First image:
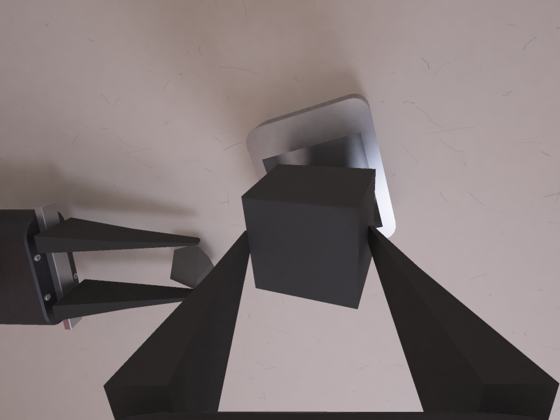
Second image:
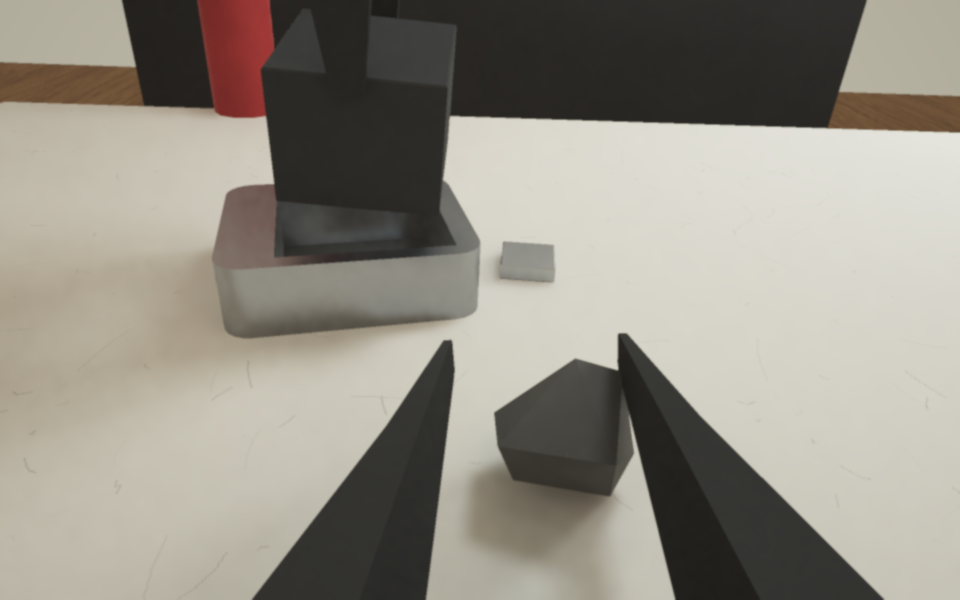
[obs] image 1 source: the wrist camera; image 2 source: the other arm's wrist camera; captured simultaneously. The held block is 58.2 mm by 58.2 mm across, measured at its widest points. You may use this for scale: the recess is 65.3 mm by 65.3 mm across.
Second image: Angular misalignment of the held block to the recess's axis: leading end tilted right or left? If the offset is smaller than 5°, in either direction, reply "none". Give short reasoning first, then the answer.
Leading end at (369,169)
30 mm back along its center line: (369,96)
If it were straight, that would be at (366,90)
The difference has a component of 2.2 px right
At about 2.77 px/mm, that's 2.2 / 2.77 = 0.8 mm
Its tail end leans asin(0.8 / 30) = 2° that way, so its leading end points left
Answer: none
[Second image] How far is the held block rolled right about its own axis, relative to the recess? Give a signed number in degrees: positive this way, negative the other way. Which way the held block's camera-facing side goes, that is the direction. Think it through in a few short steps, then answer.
Across its leading end, its midline runs from (296,162) to (442,176)
Matched to the recess, that would run from (294,171) to (441,167)
So it's rolled about 14° left
Answer: -14
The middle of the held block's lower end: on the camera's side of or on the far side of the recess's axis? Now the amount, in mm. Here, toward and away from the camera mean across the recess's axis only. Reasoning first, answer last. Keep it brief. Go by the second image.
The second image: leading end at (369,169), recess at (360,215)
The first image: leading end at (325,210), recess at (322,193)
Let g be the gap along the axis, d the offset away from the second image's camera, and s the offset to the right in the second image
s ≈ 4.7 mm
In the second image it looks 18.0 mm out along the axis: 0.92 g + 0.39 d = 18.0
In the first image it looks 4.5 mm across the axis (right is positive): 0.91 d + 0.42 s = 4.5
Solving: g = 18.4 mm, d = 2.8 mm
Answer: 2.8 mm to the far side
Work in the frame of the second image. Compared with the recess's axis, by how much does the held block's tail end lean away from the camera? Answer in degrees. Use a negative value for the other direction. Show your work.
If it were straight, the held block would be seen about 71° from end-on
It's seen about 60° from end-on
Its tail end leans 71 - 60 = 11° towards the camera, so its leading end points away from the camera
Answer: -11
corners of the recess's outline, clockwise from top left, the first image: (261,159), (360,132), (382,226), (291,243)
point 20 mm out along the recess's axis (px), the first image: (319,205)
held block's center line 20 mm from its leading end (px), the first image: (316,226)
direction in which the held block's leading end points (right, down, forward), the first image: [0.38, -0.45, 0.81]
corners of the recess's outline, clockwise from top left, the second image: (277,190), (426,183), (456,245), (273,257)
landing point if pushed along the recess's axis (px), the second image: (371,212)
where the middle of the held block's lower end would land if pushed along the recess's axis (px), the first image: (328,199)
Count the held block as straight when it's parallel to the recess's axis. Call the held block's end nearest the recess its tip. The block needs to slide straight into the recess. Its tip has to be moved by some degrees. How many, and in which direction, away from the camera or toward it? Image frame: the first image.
6 degrees, away from the camera.
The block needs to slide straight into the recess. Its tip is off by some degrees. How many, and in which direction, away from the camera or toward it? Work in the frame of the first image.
6 degrees, toward the camera.
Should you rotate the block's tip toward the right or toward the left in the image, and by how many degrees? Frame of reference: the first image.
Toward the left, 9°
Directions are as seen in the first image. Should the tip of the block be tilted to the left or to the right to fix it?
The tip should be tilted to the left.
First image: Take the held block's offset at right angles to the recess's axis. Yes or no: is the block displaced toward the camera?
No
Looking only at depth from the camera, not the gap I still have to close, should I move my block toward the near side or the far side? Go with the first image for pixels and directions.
Toward the near side.
